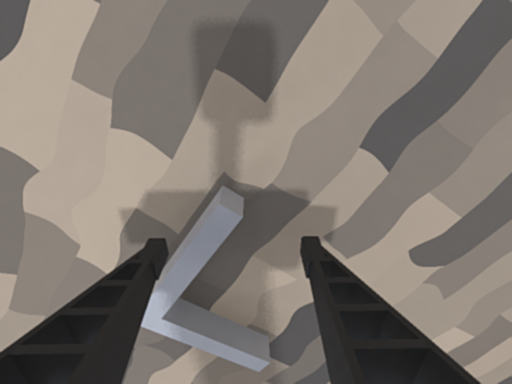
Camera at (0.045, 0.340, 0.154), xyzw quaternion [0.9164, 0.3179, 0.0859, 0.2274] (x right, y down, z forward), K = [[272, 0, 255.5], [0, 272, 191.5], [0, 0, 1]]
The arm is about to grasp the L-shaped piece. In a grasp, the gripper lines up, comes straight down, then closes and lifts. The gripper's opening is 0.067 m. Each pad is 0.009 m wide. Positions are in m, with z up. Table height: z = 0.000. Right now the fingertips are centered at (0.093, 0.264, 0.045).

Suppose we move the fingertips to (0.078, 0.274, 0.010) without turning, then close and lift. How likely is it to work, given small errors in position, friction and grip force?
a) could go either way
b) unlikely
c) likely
b
